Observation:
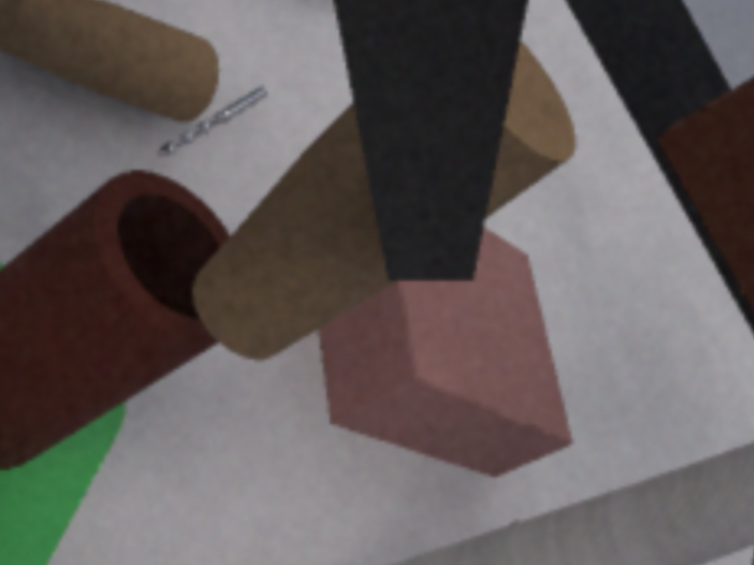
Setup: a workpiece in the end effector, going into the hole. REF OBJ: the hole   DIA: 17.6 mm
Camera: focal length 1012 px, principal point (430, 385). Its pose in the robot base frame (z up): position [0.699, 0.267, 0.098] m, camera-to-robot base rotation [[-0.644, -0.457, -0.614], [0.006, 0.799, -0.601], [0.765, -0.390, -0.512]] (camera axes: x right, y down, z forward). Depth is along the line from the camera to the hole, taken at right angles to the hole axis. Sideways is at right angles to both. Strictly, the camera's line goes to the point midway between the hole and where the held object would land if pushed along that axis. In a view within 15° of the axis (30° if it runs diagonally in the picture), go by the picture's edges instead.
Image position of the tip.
(240, 311)

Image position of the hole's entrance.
(176, 255)

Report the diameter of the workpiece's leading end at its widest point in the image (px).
112 px

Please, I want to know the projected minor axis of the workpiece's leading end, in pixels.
71 px

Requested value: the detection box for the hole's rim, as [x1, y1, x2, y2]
[117, 193, 230, 318]

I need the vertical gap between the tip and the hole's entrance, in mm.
8.7 mm

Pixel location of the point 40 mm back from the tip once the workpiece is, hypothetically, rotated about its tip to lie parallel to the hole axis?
(513, 137)

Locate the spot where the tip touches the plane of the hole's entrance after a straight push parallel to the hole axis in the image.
(193, 341)

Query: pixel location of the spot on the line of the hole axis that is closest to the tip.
(222, 223)

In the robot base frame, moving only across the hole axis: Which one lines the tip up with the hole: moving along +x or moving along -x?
+x

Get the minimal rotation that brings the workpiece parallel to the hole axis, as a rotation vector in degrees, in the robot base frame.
[-2, -6, 0]

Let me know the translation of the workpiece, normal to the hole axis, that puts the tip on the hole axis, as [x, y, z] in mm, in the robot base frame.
[4.6, -11.3, 0.0]

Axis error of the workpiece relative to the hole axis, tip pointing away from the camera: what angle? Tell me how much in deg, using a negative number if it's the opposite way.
2

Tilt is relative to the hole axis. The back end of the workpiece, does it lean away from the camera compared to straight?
No

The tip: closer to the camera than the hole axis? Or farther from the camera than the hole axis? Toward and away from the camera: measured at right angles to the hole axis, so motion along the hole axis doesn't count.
closer

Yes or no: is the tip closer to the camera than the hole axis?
yes

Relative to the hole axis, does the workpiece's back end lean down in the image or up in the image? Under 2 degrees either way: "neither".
up

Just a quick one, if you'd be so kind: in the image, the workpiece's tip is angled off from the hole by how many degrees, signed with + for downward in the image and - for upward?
+6°

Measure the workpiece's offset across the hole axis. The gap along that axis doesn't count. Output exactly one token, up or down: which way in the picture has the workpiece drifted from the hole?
down

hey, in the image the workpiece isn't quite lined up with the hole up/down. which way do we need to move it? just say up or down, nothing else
up

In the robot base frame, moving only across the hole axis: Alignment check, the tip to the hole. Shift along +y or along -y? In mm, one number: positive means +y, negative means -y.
-11.3

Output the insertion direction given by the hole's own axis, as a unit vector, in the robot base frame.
[0.00, 0.00, -1.00]
